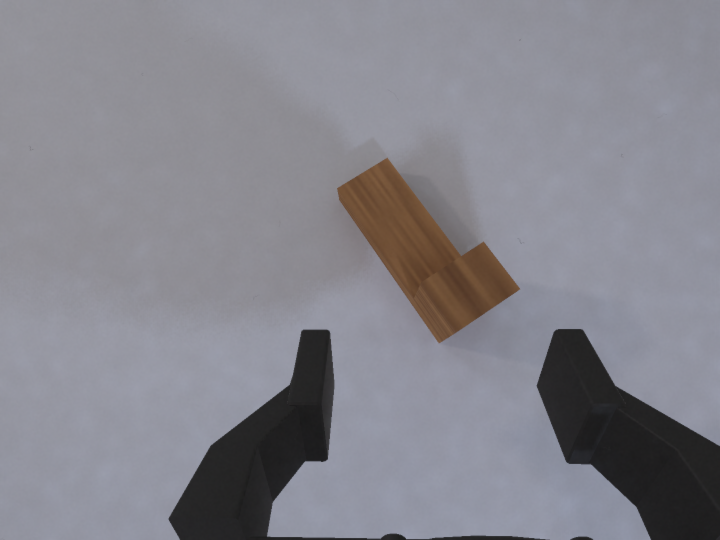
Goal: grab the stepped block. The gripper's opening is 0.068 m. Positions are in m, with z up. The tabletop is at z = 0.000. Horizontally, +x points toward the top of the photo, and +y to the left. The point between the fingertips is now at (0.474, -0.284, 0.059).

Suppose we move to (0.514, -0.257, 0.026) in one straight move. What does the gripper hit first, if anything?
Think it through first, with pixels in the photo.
Path of the gripper's tip: (437, 359) to (357, 267)
Height above the table: 0.059 m to 0.026 m
After 0.026 m, a finger hits the stepped block at (491, 308).
Answer: The stepped block
